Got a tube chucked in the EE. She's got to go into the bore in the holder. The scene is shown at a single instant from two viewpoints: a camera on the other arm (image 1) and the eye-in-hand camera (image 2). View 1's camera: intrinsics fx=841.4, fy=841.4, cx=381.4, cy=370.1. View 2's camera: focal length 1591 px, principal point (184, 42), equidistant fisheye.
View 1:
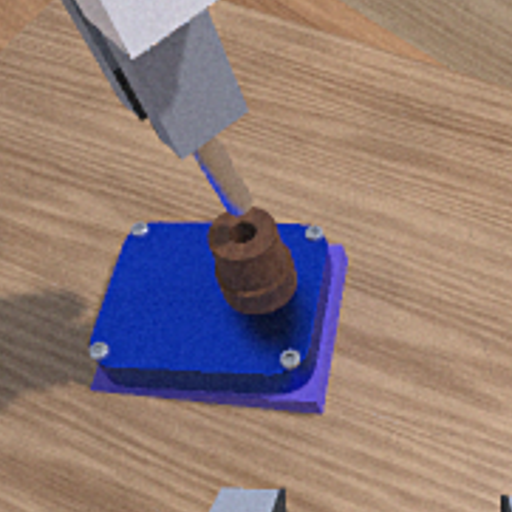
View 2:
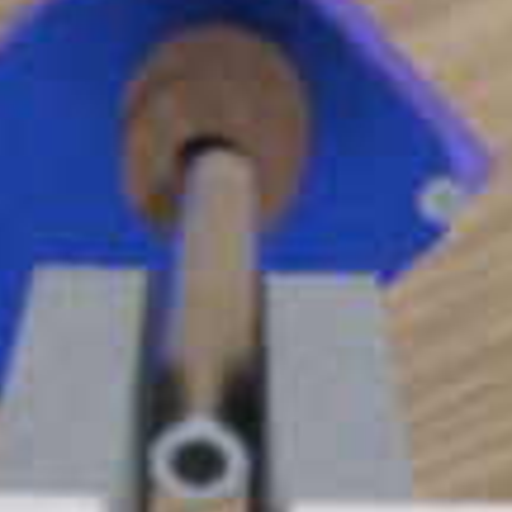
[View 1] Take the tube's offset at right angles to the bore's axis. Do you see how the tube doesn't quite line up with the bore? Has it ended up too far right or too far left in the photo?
It's ended up too far right.

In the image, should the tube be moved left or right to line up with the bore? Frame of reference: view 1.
Left

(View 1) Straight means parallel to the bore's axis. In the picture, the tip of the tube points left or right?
right

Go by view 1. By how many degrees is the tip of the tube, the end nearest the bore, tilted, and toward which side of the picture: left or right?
8° to the right

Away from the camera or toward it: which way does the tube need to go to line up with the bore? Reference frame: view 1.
away

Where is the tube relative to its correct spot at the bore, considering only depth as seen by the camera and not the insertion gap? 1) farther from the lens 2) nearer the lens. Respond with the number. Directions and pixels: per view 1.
2

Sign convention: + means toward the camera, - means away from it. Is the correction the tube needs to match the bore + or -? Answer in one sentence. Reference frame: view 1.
The correction is -.

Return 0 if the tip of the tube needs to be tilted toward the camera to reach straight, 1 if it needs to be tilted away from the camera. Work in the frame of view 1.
0

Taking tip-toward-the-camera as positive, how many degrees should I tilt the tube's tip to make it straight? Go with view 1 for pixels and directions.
3 degrees

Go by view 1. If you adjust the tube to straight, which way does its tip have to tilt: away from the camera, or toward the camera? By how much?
Toward the camera, 3 degrees
